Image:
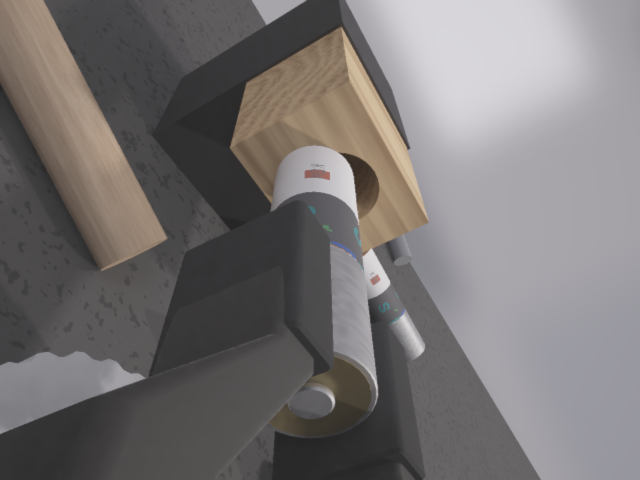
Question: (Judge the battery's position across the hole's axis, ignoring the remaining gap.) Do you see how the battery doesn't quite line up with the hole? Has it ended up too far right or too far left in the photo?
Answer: It's ended up too far left.
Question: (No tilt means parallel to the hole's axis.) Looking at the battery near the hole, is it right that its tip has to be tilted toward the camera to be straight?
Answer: Yes
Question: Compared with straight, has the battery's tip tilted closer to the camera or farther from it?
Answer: Farther from the camera.
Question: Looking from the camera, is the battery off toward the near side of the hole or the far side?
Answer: Near side
